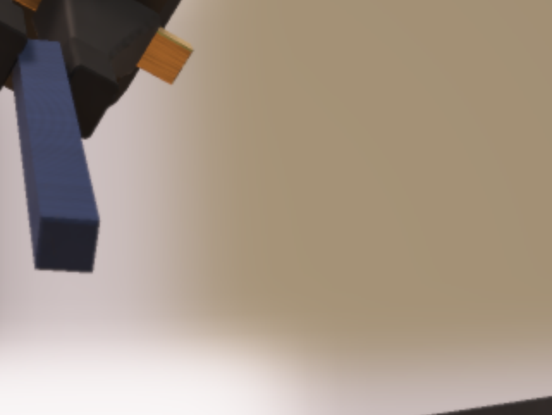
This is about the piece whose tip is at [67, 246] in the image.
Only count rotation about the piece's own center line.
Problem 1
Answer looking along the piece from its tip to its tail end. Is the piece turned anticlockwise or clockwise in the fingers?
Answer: Anticlockwise
